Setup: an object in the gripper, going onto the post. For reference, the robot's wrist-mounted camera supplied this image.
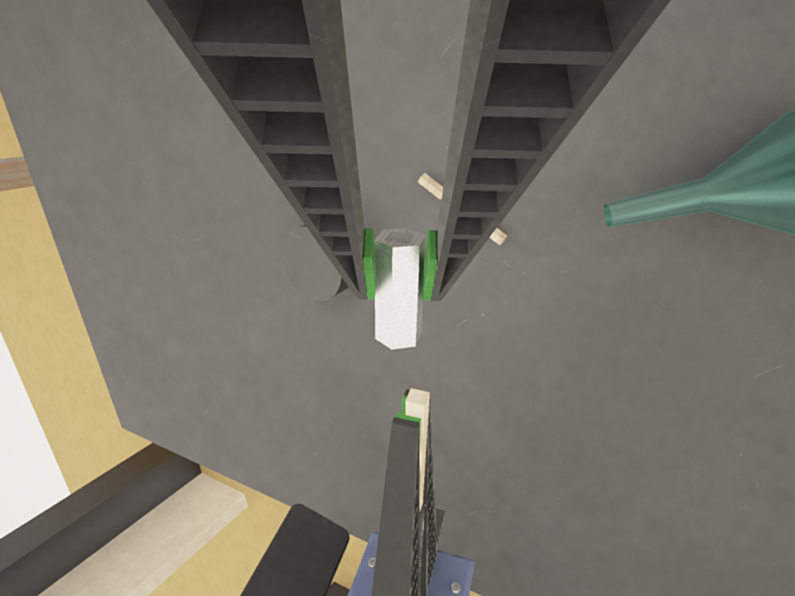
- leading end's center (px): (398, 336)
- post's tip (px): (417, 396)
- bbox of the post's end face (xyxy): [405, 388, 429, 405]
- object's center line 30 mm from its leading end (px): (400, 240)
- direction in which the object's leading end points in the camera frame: [-0.02, 0.86, 0.51]
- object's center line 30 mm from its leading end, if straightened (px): (400, 240)
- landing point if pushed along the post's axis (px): (397, 402)
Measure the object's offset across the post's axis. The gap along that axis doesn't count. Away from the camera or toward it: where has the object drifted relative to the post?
Toward it
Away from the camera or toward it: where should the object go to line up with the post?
Away from it
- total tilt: 0 deg
